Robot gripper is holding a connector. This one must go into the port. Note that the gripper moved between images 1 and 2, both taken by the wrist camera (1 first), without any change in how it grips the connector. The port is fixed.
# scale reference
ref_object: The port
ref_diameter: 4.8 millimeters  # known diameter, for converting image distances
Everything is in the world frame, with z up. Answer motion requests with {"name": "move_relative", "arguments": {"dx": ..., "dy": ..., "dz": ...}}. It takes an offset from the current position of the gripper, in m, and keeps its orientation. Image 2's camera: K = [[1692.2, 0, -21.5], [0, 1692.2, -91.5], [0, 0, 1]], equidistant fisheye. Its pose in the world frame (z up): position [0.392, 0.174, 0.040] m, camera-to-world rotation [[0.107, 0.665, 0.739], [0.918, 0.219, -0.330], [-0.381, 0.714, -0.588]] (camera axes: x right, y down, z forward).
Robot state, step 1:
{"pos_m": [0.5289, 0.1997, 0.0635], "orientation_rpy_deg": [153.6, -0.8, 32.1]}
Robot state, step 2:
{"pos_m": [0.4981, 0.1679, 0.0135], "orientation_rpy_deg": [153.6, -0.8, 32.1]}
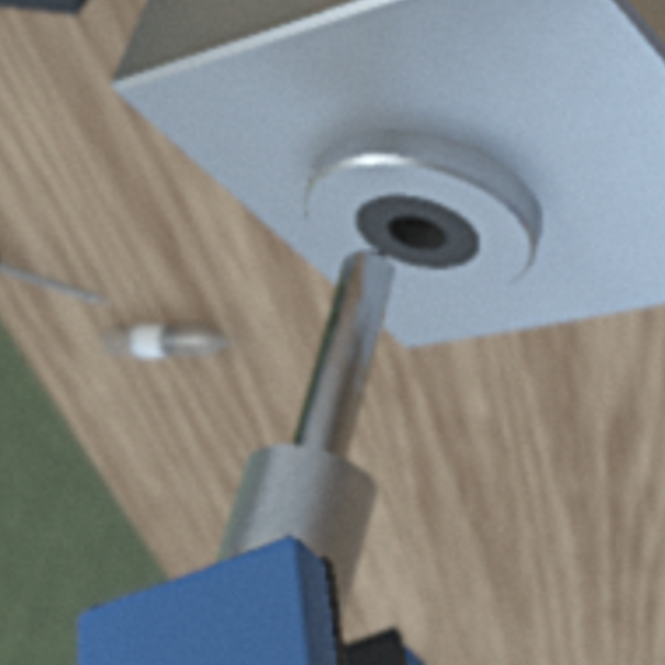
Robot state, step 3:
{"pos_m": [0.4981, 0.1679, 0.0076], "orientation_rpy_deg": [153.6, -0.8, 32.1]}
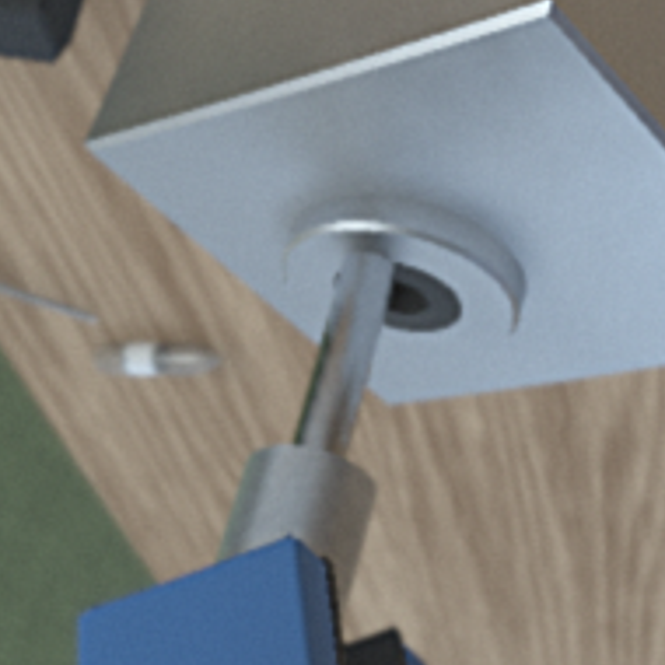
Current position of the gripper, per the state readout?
[0.4981, 0.1679, 0.0076]
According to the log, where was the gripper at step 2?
[0.4981, 0.1679, 0.0135]
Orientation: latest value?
[153.6, -0.8, 32.1]
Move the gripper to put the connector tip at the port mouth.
{"name": "move_relative", "arguments": {"dx": 0.0046, "dy": 0.0025, "dz": -0.0002}}
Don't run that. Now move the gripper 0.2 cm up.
{"name": "move_relative", "arguments": {"dx": 0.0000, "dy": 0.0000, "dz": 0.0020}}
